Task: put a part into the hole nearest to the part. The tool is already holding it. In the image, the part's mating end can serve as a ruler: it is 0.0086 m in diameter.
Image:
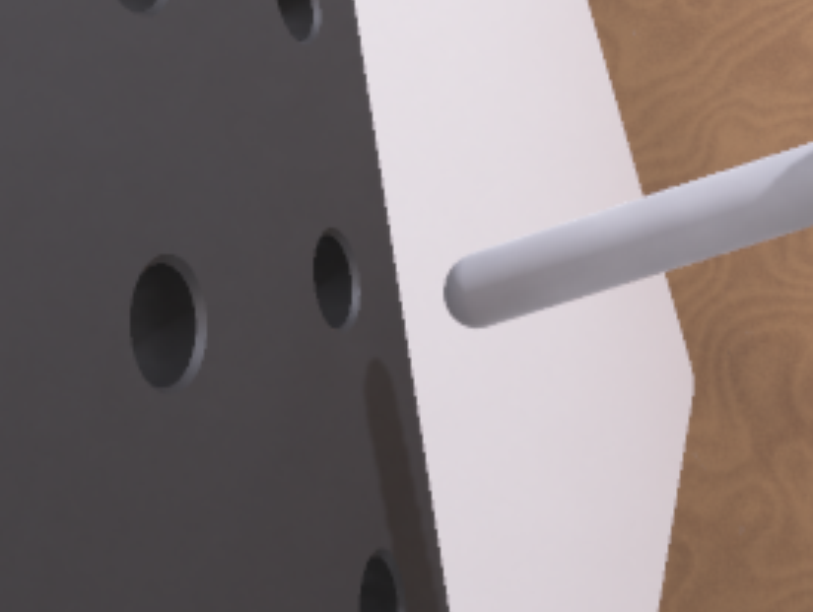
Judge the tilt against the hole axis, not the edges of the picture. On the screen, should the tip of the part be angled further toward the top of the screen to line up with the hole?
Yes
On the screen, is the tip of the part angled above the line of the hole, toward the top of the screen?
No
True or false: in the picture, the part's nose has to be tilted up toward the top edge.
True
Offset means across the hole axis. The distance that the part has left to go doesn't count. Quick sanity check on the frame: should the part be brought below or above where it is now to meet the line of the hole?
Above
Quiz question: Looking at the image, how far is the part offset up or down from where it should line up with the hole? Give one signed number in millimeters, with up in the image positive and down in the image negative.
-5.3 mm
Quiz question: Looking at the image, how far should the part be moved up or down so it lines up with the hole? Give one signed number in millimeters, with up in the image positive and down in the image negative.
+5.3 mm
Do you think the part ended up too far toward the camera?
No
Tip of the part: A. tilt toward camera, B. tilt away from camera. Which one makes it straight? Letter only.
A
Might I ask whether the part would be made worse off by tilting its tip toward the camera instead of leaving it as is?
No
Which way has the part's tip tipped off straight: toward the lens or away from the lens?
Away from the lens, by 4°.
